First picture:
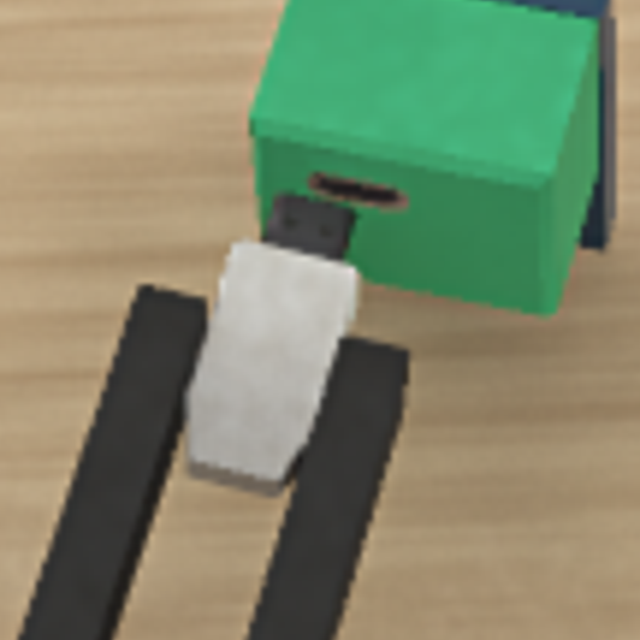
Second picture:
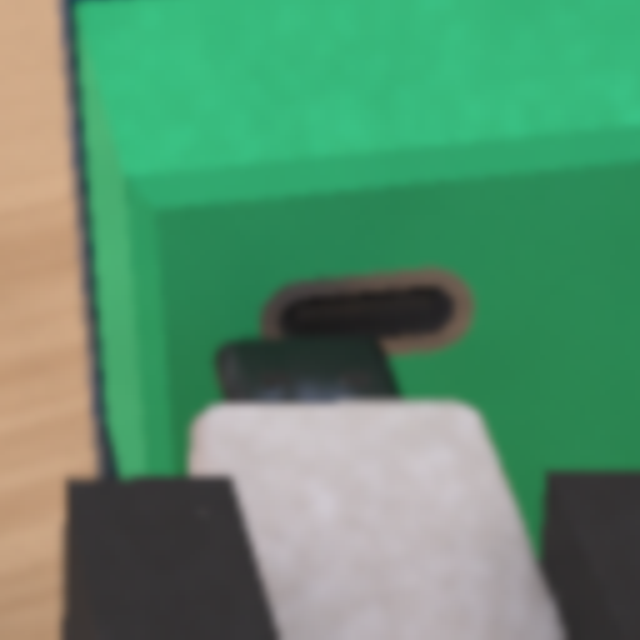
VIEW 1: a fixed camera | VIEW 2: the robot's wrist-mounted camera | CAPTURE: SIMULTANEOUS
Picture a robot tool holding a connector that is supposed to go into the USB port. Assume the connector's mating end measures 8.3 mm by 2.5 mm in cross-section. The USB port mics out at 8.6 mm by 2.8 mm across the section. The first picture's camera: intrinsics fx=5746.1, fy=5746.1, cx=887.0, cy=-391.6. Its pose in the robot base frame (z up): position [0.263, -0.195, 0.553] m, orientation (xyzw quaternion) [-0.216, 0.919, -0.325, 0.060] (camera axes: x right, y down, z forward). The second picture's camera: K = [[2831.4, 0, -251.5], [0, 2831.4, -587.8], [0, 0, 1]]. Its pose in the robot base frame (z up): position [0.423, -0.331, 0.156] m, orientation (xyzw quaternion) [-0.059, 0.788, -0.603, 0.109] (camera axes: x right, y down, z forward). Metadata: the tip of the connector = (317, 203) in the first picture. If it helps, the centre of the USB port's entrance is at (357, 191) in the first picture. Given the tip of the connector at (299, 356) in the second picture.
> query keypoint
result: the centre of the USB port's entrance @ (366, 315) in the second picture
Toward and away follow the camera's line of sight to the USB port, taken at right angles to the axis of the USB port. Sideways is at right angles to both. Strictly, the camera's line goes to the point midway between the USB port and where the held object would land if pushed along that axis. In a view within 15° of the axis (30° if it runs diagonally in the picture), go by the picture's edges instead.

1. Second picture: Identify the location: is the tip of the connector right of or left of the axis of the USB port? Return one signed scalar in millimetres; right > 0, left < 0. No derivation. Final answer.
-3.7
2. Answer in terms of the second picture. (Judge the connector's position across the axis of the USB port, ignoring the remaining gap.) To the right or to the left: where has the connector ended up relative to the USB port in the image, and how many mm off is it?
To the left, 3.7 mm
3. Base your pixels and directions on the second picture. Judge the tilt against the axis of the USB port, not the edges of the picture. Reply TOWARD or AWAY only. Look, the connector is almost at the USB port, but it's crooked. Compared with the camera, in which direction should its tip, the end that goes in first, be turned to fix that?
AWAY
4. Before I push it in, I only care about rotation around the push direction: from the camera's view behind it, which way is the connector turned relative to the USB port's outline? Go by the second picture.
Clockwise
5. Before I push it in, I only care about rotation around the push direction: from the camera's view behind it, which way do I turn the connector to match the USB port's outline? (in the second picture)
Counterclockwise
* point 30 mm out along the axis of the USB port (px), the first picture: (275, 453)
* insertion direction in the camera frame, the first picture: [0.20, -0.76, 0.62]
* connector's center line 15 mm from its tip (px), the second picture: (371, 586)
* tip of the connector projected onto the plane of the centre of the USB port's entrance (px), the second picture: (291, 334)
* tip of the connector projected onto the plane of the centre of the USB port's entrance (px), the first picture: (322, 188)
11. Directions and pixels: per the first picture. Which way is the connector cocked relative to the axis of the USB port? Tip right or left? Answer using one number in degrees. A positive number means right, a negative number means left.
-1
